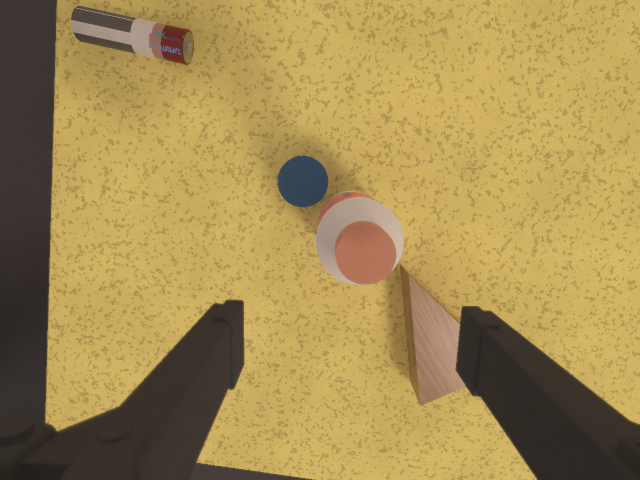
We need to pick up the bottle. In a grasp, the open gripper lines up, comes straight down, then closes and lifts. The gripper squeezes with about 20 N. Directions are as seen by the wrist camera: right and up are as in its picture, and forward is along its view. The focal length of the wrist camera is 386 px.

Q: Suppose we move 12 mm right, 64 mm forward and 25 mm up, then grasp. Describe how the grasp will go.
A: It's held firmly, and lifts cleanly.

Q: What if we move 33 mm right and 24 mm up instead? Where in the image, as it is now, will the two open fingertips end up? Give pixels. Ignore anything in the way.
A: (346, 256) and (560, 262)

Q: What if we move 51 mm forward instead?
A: (266, 305) and (417, 309)
